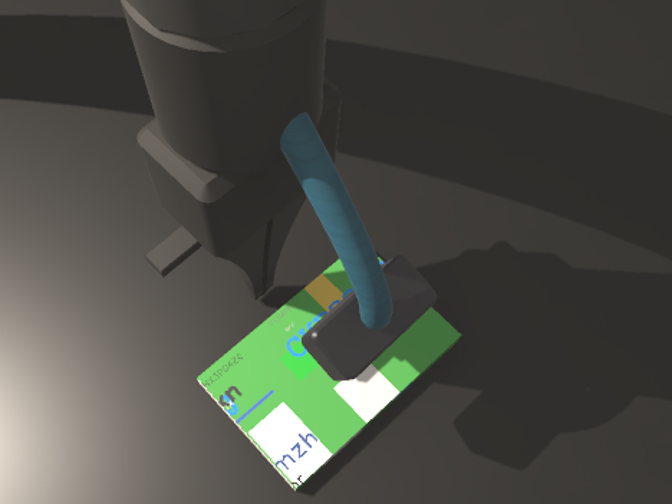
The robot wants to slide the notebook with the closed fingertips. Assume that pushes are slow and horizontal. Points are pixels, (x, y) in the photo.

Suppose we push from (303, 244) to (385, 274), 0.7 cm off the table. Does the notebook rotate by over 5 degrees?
Yes.
